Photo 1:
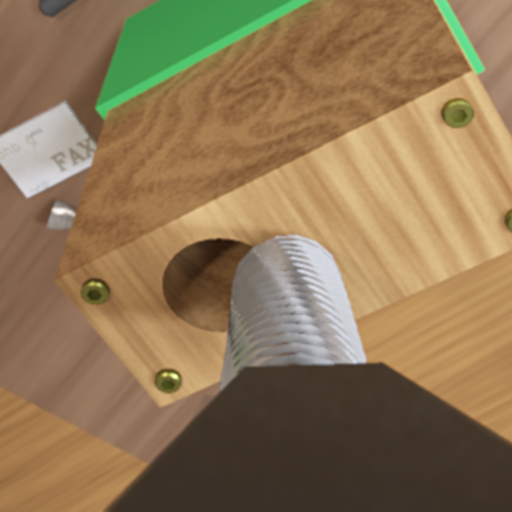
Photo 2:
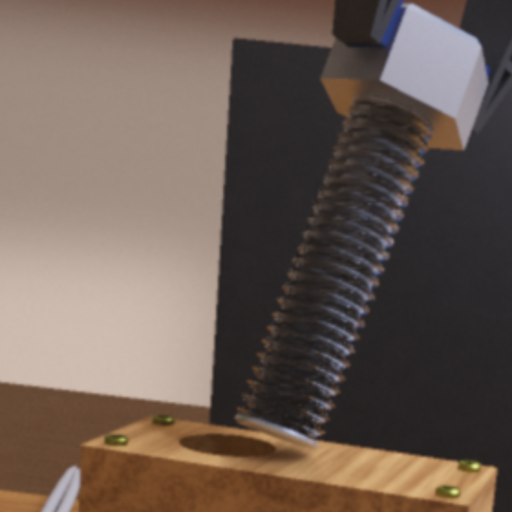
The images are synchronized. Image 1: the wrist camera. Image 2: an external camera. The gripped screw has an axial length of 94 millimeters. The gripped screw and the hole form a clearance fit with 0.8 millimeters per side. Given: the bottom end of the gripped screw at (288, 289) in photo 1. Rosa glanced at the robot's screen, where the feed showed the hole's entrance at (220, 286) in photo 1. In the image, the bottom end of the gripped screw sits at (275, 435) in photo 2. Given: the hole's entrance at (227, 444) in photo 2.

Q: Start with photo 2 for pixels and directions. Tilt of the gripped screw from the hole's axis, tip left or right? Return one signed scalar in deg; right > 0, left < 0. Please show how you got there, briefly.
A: Tip at (275, 435)
50 mm back along its center line: (354, 222)
If it were straight, that would be at (293, 201)
The difference has a component of 64.9 px right
At about 4.69 px/mm, that's 64.9 / 4.69 = 13.8 mm
Its rear end leans asin(13.8 / 50) = 16° that way, so its tip points left
Answer: -16
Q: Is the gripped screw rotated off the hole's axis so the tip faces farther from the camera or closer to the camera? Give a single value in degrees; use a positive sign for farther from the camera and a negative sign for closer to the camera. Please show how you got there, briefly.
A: If it were straight, the gripped screw would be seen about 77° from end-on
It's seen about 93° from end-on
Its rear end leans 93 - 77 = 16° farther from the camera, so its tip points closer to the camera
Answer: -16
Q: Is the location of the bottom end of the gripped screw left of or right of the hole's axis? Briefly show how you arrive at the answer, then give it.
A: Tip at (275, 435), hole at (227, 444)
Gap along the axis ≈ 4.5 mm
Pushed straight in, it lands at (274, 455)
Its miss has a component of 47.4 px right
Scale that way ≈ 4.56 px/mm
Offset = 47.4 / 4.56 = 10.4 mm
Answer: right
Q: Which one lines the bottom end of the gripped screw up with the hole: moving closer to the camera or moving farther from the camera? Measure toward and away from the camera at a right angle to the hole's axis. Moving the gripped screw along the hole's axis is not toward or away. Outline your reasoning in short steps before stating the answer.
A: Photo 2: tip at (275, 435), hole at (227, 444)
Photo 1: tip at (288, 289), hole at (220, 286)
Let g be the gap along the axis, d the offset away from photo 2's camera, and s the offset to the right in photo 2
s ≈ 10.4 mm
In photo 2 it looks 2.7 mm out along the axis: 0.97 g + 0.23 d = 2.7
In photo 1 it looks 12.0 mm across the axis (right is positive): -0.79 d + 0.61 s = 12.0
Solving: g = 4.5 mm, d = -7.2 mm
Answer: farther
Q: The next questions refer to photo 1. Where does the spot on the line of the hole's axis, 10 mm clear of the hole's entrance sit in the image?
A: (218, 326)
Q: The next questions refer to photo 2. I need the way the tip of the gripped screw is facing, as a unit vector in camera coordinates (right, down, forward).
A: [-0.34, 0.94, -0.05]
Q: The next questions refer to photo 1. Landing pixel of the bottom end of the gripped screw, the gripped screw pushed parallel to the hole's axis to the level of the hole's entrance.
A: (287, 272)
